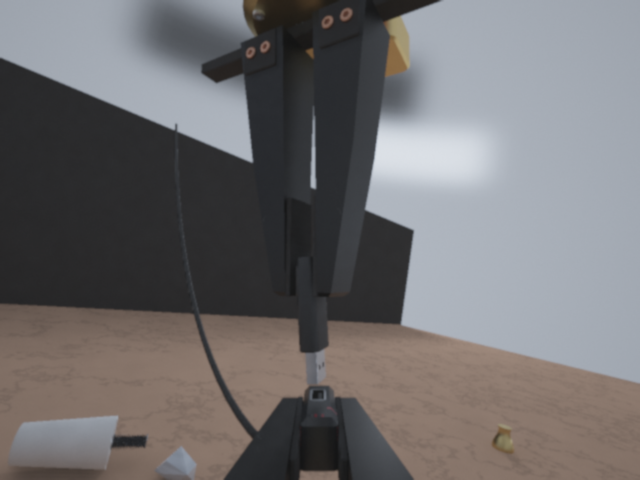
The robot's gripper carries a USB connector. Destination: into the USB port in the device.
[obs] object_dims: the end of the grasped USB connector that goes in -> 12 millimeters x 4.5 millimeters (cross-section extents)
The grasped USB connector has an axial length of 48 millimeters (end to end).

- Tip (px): (316, 380)
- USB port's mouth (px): (318, 394)
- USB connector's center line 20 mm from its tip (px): (313, 328)
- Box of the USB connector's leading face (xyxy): [306, 377, 326, 384]
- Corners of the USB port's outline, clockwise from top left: (312, 390), (323, 390), (324, 399), (311, 399)
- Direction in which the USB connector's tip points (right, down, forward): [0.06, 0.98, -0.16]
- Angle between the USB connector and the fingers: 5°
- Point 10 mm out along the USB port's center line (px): (318, 368)
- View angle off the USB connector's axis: 78°
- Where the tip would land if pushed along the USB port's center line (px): (316, 397)
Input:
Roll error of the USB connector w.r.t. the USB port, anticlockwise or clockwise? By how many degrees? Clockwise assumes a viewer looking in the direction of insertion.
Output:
Clockwise, 16°
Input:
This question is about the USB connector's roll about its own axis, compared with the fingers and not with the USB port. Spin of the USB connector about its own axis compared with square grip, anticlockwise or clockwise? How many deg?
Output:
Anticlockwise, 13°
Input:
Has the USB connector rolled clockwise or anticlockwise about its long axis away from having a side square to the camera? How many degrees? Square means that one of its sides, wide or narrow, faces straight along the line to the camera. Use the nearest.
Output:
Clockwise, 17°
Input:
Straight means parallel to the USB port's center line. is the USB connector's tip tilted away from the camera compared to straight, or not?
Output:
no
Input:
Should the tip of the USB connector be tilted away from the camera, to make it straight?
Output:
Yes
